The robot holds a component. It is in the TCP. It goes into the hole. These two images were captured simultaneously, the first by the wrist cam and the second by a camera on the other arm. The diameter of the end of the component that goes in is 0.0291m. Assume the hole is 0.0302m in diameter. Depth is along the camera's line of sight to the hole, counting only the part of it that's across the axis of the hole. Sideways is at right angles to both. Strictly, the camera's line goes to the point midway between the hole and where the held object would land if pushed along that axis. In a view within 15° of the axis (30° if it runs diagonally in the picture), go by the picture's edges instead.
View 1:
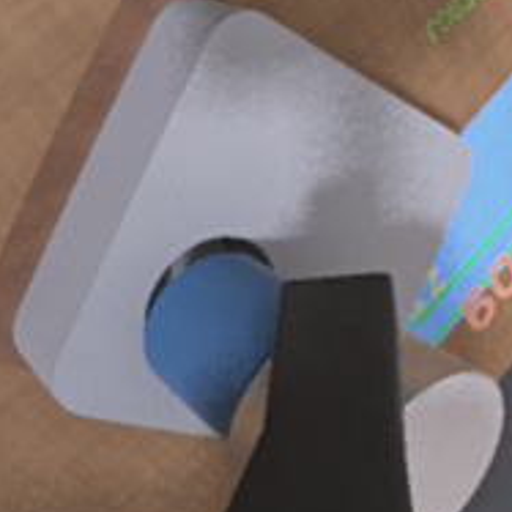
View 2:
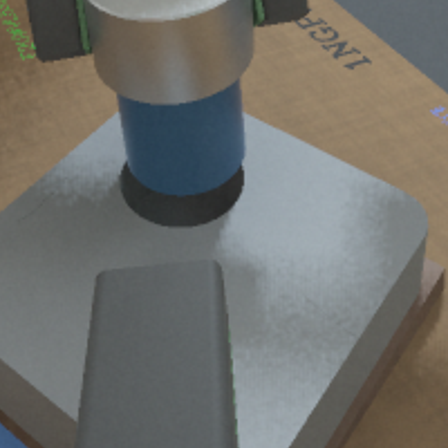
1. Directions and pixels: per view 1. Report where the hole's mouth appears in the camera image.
[213, 308]

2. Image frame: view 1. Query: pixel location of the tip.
[211, 323]

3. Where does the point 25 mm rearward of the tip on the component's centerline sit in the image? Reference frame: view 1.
[299, 391]

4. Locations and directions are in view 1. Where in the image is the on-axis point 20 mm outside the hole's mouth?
[277, 354]

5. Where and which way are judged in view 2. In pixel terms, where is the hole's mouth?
[182, 177]

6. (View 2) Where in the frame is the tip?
[185, 148]

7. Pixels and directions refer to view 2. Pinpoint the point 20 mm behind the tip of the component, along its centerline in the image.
[178, 84]

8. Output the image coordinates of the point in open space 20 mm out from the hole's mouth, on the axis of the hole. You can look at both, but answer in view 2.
[179, 113]

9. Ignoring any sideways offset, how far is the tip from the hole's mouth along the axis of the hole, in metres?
0.0055 m

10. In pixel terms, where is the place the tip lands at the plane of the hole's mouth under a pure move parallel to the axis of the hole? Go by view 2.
[186, 165]

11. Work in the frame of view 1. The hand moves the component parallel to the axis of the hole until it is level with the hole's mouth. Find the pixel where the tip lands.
[195, 310]

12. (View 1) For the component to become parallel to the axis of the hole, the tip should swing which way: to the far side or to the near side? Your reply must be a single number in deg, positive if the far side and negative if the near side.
+3

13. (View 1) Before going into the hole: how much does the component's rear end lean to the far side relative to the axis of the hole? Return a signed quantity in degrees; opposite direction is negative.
+3

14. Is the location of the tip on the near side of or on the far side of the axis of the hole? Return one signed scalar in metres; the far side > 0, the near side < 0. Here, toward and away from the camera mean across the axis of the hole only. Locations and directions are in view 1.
-0.0031

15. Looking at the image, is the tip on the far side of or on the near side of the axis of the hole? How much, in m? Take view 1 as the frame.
Near side, 0.0031 m

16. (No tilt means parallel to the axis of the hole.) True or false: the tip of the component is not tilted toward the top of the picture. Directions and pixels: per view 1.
False

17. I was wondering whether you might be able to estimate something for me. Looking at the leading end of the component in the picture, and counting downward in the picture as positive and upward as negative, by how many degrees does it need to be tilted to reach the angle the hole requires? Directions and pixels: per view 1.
+2°
